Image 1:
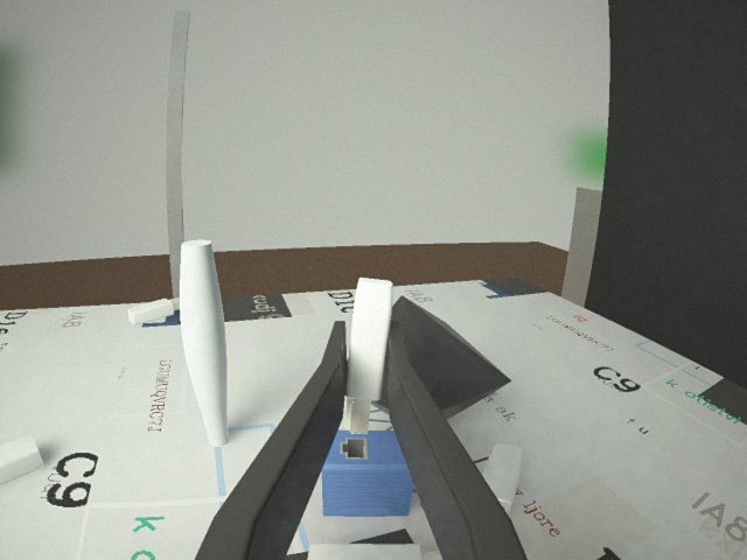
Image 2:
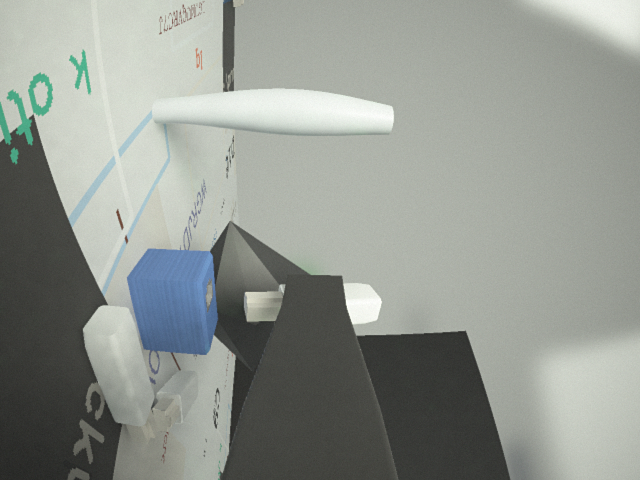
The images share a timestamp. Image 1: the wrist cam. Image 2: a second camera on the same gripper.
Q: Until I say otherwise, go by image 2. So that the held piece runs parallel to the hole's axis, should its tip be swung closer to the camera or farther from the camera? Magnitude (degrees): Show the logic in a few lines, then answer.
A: If it were straight, the held piece would be seen about 85° from end-on
It's seen about 96° from end-on
Its tail end leans 96 - 85 = 11° farther from the camera, so its tip points closer to the camera
Final answer: farther, 11°
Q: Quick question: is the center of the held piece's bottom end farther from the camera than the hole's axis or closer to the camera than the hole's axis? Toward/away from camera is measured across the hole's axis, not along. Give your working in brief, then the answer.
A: Image 2: tip at (245, 306), hole at (209, 295)
Image 1: tip at (358, 427), hole at (356, 448)
Let g be the gap along the axis, d the offset away from image 2's camera, and s the offset downward in image 2
s ≈ 3.9 mm
In image 2 it looks 14.8 mm out along the axis: 0.98 g + 0.2 d = 14.8
In image 1 it looks 0.6 mm across the axis (right is positive): 0.54 d + 0.84 s = 0.6
Solving: g = 16.1 mm, d = -5.0 mm
Final answer: closer
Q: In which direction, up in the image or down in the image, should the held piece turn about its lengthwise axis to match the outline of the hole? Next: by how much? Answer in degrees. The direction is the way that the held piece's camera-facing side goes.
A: down, 3°
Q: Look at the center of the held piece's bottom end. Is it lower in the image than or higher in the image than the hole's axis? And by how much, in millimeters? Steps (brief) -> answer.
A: Tip at (245, 306), hole at (209, 295)
Gap along the axis ≈ 16.1 mm
Pushed straight in, it lands at (206, 304)
Its miss has a component of 9.4 px down in the image
Scale that way ≈ 2.4 px/mm
Offset = 9.4 / 2.4 = 3.9 mm
Final answer: lower, 3.9 mm
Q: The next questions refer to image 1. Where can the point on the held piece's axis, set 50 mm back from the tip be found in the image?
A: (373, 299)
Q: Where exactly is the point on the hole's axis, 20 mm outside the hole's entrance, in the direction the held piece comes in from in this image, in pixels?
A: (357, 409)
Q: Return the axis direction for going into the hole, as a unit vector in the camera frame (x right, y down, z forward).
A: [-0.05, 0.96, 0.28]
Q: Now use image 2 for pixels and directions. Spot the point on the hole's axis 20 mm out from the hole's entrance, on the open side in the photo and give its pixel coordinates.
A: (256, 297)
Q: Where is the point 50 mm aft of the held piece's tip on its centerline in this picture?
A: (358, 303)
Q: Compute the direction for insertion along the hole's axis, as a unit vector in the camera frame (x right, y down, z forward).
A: [-0.99, -0.04, -0.11]
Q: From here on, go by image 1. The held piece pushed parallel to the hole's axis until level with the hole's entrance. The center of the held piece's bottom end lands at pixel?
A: (357, 458)
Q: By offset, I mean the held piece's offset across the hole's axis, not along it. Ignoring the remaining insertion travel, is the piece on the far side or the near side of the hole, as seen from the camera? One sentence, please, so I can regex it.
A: It is on the near side.
